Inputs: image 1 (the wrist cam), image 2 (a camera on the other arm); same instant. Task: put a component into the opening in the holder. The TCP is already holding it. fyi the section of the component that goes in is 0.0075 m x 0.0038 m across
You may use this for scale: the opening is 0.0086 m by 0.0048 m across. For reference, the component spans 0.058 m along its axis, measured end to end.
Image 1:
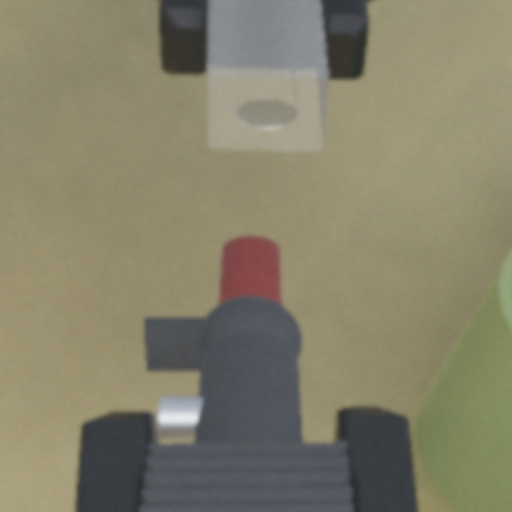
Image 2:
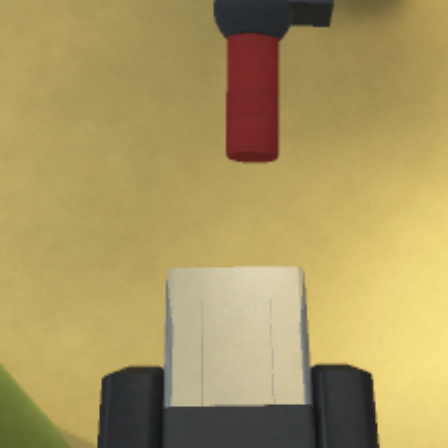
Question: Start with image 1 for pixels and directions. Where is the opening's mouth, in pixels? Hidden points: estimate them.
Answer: (267, 114)

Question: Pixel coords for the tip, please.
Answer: (251, 248)

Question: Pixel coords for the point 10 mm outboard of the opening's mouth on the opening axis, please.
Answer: (268, 162)

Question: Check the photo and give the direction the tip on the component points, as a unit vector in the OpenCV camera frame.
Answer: [-0.06, -0.55, 0.83]

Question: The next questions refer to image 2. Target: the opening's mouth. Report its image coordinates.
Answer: (236, 298)

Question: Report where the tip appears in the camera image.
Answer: (252, 157)

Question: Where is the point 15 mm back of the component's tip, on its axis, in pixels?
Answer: (253, 61)

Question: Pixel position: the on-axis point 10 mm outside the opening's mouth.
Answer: (235, 237)

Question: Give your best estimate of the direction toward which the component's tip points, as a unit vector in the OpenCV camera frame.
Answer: [0.00, 0.98, -0.21]

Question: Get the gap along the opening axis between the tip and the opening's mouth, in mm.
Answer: 25.3

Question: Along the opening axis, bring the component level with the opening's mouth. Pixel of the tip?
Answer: (257, 303)

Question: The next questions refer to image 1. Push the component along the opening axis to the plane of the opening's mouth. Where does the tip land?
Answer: (248, 120)

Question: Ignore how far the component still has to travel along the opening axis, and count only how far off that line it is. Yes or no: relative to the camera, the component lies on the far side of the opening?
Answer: Yes

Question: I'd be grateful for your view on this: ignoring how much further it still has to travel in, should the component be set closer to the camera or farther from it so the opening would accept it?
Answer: closer

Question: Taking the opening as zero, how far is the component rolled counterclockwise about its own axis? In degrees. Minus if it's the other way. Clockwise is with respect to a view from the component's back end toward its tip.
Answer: 1

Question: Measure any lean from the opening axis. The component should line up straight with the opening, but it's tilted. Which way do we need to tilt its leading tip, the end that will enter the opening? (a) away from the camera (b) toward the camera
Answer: b

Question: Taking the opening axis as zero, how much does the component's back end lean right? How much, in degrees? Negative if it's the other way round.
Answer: -1

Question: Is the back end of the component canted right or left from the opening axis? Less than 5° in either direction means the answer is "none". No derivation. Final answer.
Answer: none

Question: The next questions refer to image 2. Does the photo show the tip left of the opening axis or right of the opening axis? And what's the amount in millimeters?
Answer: 2.7 mm right

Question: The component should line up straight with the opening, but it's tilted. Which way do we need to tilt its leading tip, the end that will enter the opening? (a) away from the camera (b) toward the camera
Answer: b

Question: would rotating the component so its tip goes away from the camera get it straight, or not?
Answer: no

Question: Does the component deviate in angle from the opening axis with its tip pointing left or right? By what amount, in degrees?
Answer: 2° left
